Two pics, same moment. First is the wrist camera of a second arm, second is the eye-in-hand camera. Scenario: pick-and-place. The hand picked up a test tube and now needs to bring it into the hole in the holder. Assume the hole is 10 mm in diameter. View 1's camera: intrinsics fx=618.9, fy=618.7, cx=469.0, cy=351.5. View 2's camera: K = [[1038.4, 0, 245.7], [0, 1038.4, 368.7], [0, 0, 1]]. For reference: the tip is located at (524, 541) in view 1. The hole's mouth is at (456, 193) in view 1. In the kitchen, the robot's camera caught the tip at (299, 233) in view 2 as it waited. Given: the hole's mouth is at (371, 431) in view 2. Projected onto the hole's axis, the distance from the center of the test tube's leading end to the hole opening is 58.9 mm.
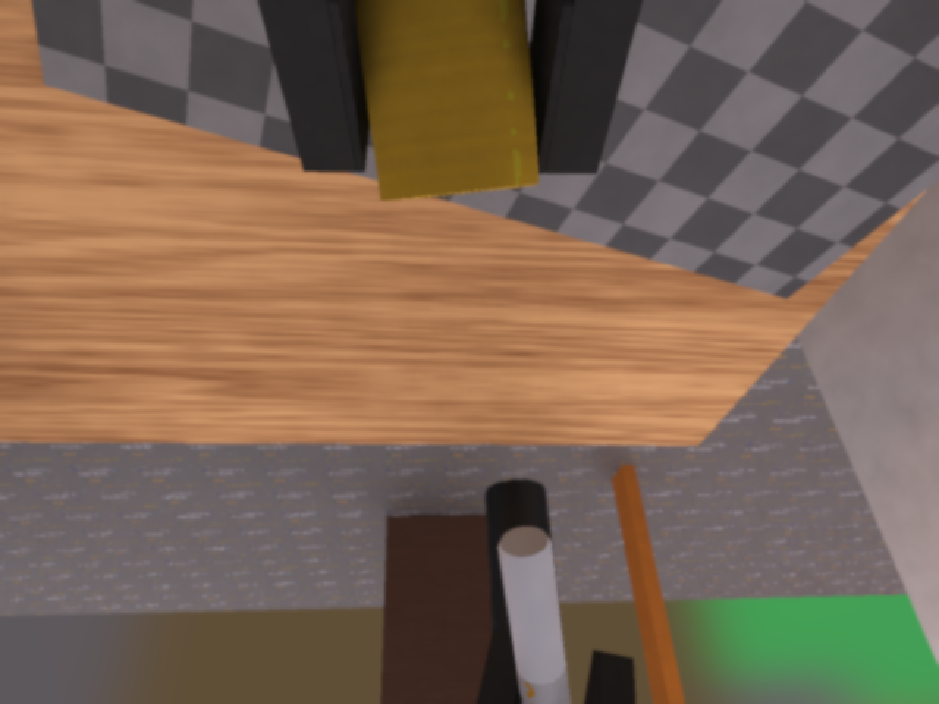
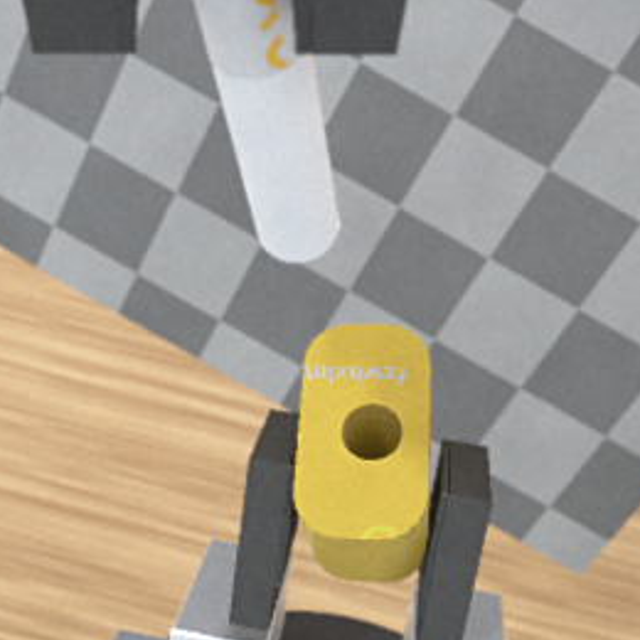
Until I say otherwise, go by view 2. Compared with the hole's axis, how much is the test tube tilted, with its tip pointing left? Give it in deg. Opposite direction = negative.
0
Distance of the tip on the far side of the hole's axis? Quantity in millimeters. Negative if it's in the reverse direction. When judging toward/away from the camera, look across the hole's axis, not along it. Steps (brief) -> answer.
View 2: tip at (299, 233), hole at (371, 431)
View 1: tip at (524, 541), hole at (456, 193)
Let g be the gap along the axis, d the offset away from view 2's camera, and s the offset to the right in view 2
s ≈ -4.8 mm
In view 2 it looks 23.4 mm out along the axis: 0.37 g + 0.93 d + 0.03 s = 23.4
In view 1 it looks 58.9 mm out along the axis: 1.0 g + 0.01 d = 58.9
Solving: g = 58.9 mm, d = 1.9 mm
=> 1.9
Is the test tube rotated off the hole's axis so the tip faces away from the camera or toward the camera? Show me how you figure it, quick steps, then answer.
If it were straight, the test tube would be seen about 33° from end-on
It's seen about 39° from end-on
Its back end leans 39 - 33 = 6° away from the camera, so its tip points toward the camera
=> Toward
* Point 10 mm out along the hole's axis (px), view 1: (464, 260)
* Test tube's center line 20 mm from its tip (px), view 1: (536, 631)
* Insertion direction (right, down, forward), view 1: [-0.11, -0.96, -0.24]
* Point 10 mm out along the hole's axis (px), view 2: (368, 407)
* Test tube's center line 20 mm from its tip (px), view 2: (271, 104)
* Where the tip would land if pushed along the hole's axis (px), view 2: (341, 427)
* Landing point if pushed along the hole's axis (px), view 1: (490, 189)
